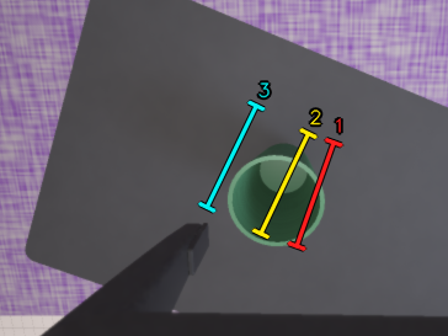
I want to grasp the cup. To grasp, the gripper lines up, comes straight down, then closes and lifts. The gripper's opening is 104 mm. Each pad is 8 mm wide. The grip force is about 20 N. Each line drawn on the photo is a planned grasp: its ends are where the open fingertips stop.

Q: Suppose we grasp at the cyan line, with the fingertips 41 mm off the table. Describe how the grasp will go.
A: The fingers miss it, and close on air.
